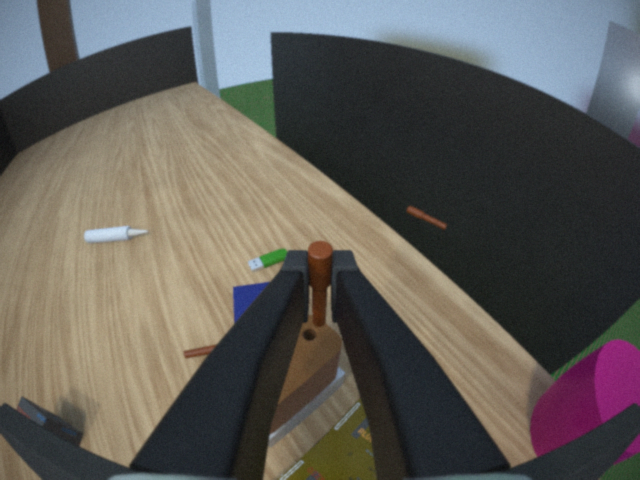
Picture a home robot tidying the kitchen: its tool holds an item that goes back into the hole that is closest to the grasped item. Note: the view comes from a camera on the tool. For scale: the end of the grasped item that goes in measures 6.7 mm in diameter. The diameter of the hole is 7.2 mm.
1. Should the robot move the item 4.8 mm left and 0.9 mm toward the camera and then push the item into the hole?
Yes. It's already straight, so go ahead.
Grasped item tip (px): (319, 321)
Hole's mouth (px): (309, 333)
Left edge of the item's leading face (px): (312, 321)
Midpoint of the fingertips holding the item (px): (319, 276)
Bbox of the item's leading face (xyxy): [312, 315, 325, 327]
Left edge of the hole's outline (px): (302, 334)
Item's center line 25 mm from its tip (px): (319, 291)
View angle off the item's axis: 30.3 degrees
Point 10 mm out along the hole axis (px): (309, 324)
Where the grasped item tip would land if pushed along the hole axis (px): (319, 332)
